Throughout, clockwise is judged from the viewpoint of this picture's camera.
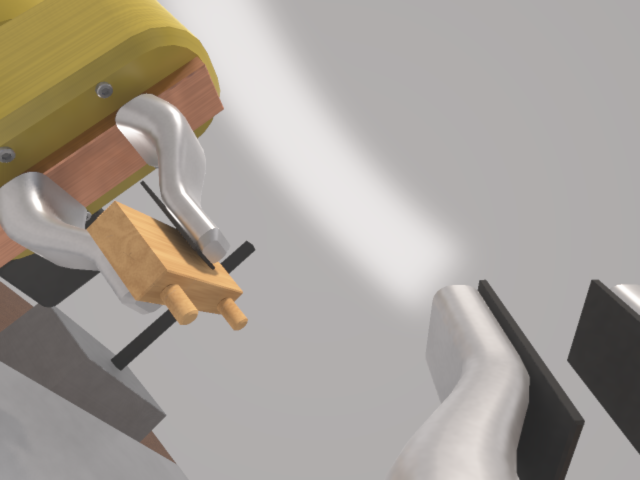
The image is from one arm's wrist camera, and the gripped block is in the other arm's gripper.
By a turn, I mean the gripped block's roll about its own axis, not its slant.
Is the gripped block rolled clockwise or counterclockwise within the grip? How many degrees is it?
Counterclockwise, 14 degrees
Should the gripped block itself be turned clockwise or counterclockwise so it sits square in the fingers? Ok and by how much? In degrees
Clockwise, 14 degrees
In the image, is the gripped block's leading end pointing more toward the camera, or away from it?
Toward
